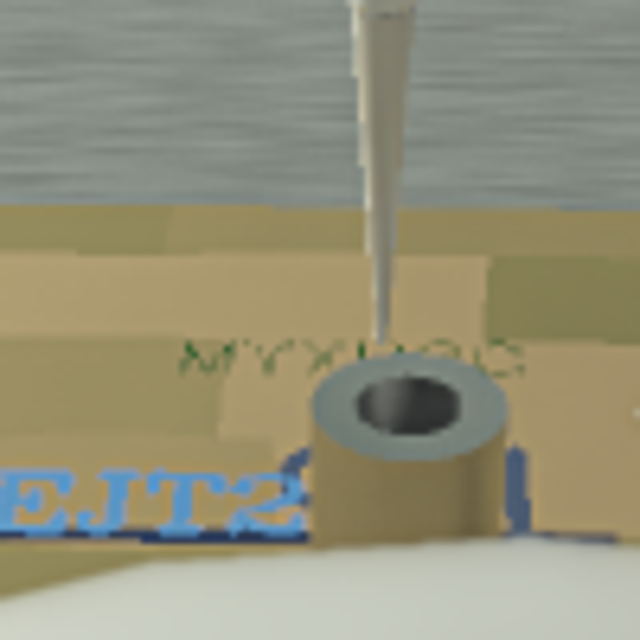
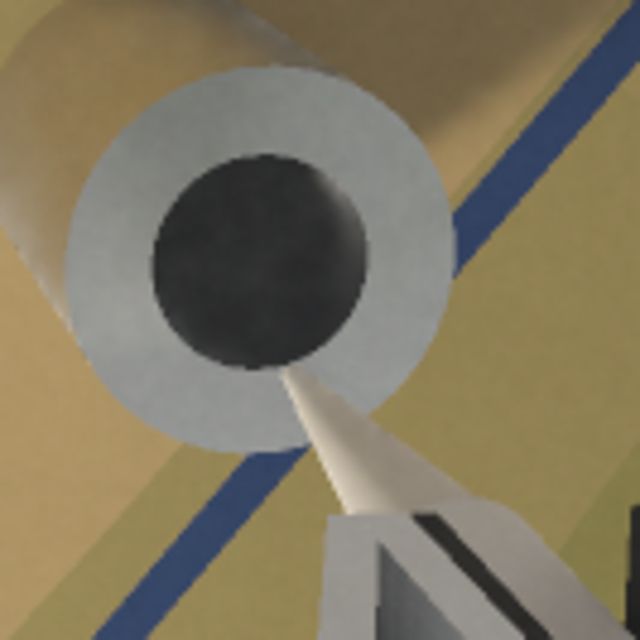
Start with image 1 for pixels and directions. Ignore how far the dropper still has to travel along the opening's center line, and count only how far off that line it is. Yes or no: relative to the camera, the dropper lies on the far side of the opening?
No
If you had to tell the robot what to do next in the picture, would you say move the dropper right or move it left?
I'd say move it right.
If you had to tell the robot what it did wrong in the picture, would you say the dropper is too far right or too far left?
I'd say it's too far left.
